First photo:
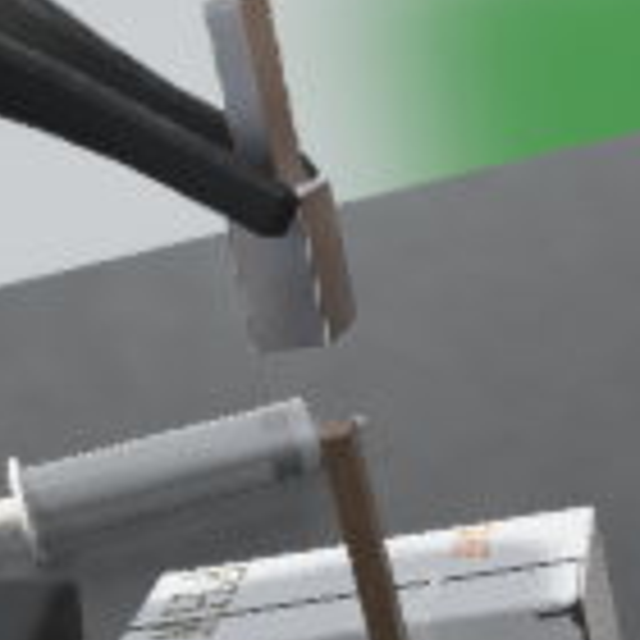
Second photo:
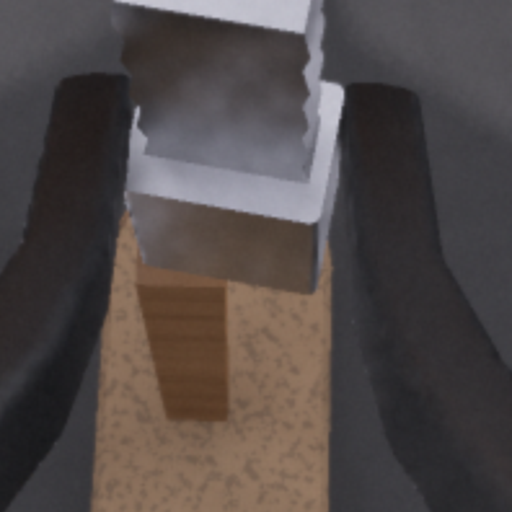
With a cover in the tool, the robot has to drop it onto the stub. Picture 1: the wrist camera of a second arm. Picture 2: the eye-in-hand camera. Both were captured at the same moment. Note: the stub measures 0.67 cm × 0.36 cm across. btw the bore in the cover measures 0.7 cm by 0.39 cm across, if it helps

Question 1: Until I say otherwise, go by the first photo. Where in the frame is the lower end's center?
(307, 336)

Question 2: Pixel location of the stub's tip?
(337, 428)

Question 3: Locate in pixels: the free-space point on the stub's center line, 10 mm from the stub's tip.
(317, 345)

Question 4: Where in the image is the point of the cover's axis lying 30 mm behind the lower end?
(249, 62)

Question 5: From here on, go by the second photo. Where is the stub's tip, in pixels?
(180, 263)

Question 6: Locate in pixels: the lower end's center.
(241, 219)

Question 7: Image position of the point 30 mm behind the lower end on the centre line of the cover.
(223, 42)

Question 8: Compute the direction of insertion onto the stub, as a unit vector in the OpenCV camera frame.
[-0.02, 0.34, 0.94]

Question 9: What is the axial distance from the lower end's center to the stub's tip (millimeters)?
12 mm

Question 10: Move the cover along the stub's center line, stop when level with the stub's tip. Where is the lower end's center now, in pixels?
(240, 265)

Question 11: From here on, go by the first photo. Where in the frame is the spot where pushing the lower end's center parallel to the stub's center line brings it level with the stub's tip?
(333, 439)

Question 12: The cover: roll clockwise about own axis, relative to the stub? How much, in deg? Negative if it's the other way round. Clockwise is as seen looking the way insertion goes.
9

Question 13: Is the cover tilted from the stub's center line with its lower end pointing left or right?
left

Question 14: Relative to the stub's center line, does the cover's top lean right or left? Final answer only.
right

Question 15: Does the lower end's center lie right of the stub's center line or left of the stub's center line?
left

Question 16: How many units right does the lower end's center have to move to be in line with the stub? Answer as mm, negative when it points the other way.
1

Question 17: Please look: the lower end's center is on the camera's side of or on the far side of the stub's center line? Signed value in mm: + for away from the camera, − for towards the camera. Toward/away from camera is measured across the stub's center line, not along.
-4

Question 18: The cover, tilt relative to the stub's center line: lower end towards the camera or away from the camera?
towards

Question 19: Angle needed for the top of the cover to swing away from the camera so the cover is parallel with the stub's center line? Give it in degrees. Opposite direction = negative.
-2

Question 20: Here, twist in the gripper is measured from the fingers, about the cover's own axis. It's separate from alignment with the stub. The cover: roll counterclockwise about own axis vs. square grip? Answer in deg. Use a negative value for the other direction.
-10
